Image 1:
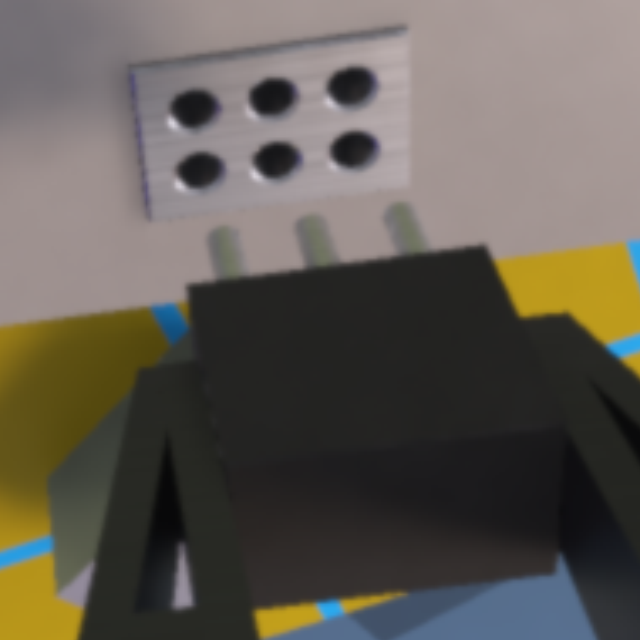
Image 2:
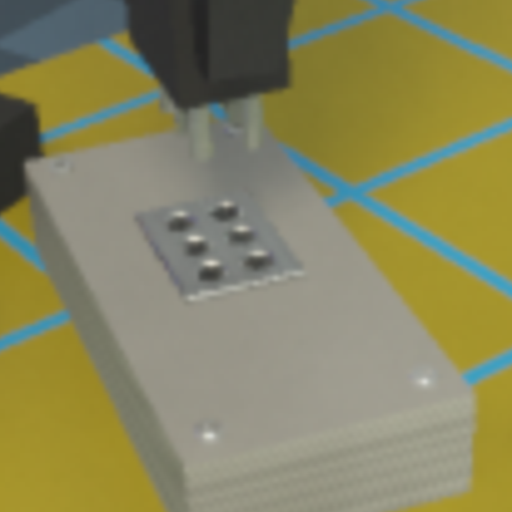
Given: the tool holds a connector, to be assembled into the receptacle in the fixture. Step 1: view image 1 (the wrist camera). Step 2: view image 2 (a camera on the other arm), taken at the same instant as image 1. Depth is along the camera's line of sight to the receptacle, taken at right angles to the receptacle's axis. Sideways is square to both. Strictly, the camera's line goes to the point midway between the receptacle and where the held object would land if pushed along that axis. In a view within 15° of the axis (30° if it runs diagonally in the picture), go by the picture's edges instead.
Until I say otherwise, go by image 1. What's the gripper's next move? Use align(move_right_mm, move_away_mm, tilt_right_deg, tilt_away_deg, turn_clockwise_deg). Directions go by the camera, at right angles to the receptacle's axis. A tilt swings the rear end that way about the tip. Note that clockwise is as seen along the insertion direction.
align(0.2, 0.0, 0, 0, 0)
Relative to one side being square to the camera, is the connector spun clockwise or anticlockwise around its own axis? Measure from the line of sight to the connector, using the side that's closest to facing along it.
Clockwise
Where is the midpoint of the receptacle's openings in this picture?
x=274, y=132
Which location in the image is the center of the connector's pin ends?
x=313, y=261
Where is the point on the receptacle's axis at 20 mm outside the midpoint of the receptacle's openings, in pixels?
x=314, y=256
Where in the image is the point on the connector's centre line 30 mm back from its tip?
x=393, y=515
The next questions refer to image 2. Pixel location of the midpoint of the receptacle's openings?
x=218, y=240
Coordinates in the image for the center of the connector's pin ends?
x=210, y=125
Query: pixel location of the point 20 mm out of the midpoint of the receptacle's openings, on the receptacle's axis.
x=211, y=130
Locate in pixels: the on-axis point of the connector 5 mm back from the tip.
x=209, y=96
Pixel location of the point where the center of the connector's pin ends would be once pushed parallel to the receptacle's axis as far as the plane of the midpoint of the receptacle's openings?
x=217, y=239
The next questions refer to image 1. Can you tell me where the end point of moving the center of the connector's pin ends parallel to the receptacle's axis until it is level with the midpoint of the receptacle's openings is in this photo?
x=272, y=132
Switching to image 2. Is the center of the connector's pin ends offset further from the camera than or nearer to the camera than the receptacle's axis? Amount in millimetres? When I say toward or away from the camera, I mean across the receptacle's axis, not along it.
0 mm
